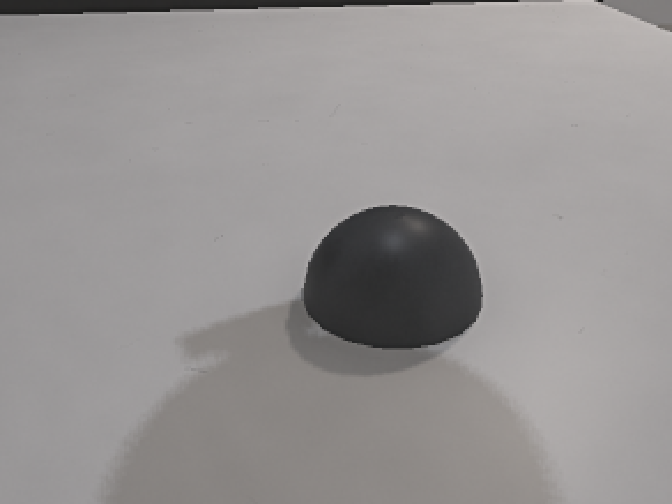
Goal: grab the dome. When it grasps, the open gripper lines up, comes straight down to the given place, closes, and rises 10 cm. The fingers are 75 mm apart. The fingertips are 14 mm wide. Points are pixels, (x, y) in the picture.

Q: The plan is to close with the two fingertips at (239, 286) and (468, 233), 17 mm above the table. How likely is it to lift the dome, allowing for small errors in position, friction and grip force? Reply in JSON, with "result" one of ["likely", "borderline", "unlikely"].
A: {"result": "borderline"}
